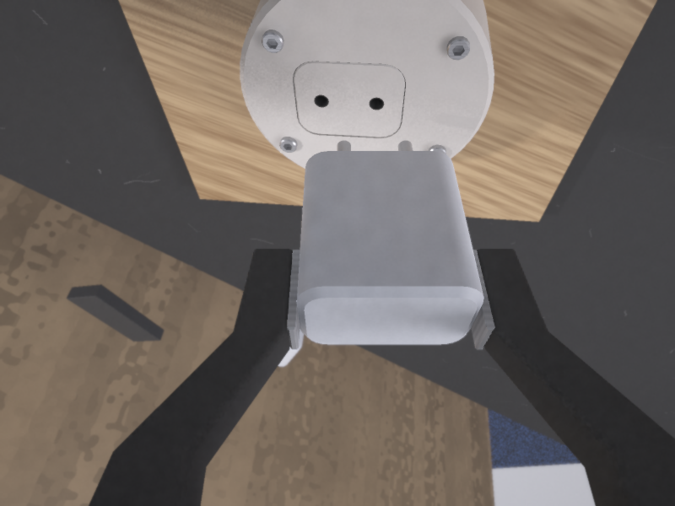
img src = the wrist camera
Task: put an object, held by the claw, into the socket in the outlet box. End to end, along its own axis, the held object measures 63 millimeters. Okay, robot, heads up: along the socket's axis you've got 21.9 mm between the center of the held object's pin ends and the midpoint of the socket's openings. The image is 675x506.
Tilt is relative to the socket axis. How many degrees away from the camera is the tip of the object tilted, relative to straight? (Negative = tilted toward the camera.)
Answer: 3.5°
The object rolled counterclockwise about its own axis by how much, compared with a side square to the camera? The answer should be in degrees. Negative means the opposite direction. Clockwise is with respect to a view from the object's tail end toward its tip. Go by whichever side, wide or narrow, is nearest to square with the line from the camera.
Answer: -7.1
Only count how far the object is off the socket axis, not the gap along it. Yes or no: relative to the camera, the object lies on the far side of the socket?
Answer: No
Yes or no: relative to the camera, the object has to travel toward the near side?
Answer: No
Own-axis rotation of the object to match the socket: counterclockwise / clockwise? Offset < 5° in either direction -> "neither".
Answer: neither
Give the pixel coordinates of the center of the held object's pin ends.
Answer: (374, 144)
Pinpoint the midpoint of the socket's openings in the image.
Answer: (348, 102)
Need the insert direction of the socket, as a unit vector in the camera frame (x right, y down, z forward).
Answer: [0.11, -0.82, 0.57]
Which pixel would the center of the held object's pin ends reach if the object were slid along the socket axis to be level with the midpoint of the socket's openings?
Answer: (378, 100)
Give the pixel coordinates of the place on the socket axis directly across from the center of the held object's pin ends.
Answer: (342, 146)
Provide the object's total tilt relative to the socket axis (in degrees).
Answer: 7.1°
